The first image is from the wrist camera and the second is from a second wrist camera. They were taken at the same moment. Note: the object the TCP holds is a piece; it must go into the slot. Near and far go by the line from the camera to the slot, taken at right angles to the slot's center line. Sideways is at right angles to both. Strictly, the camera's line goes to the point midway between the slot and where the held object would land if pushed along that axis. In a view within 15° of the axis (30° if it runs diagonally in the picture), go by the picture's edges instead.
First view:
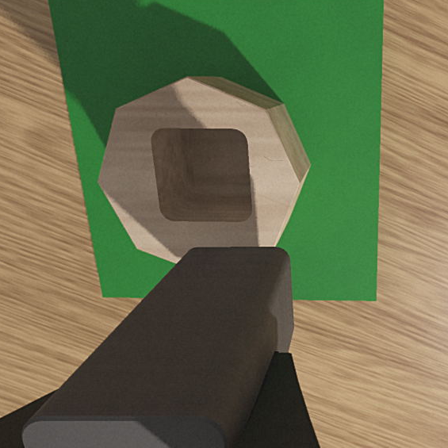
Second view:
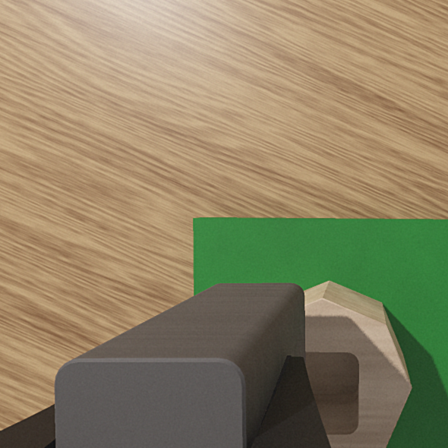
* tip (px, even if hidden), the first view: [241, 293]
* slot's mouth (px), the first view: [202, 176]
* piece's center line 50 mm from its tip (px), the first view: [175, 420]
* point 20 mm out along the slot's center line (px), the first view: [178, 191]
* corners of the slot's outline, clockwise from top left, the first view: [149, 128], [246, 128], [253, 222], [161, 221]
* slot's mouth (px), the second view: [316, 393]
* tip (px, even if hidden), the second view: [257, 331]
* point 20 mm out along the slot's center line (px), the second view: [310, 421]
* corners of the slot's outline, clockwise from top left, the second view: [275, 351], [359, 352], [358, 434], [275, 434]
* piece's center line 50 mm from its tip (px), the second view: [191, 406]
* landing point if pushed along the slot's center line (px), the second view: [272, 311]
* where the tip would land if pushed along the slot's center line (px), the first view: [258, 262]
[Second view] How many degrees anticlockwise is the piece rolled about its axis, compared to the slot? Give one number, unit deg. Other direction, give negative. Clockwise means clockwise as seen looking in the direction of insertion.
+0.8
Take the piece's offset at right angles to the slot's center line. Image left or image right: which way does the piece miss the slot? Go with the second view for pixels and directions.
Image left
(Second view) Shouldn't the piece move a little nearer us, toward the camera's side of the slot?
No
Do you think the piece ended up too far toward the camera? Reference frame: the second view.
Yes
